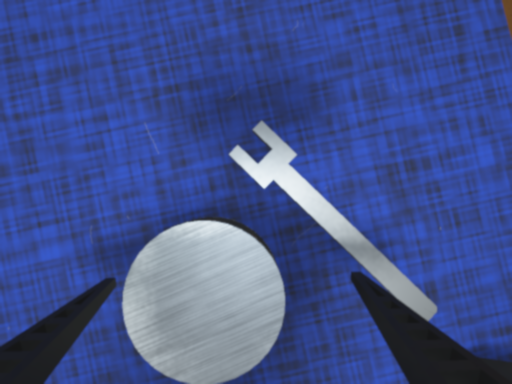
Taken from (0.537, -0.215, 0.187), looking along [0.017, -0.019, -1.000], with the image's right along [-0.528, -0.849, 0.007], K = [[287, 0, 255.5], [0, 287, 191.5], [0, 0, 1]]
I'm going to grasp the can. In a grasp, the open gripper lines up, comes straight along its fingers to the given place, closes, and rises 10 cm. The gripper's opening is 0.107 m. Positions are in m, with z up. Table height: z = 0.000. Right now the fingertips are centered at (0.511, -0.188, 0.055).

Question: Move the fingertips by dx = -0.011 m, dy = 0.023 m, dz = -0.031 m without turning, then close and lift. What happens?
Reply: It's held firmly, and lifts cleanly.

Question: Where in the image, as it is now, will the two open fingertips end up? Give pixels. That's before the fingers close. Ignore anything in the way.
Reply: (116, 304) and (307, 299)

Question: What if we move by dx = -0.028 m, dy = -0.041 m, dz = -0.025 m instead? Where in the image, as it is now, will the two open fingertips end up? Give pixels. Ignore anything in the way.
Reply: (230, 271) and (426, 266)

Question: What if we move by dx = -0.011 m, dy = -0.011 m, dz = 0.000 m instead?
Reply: (149, 288) and (383, 282)
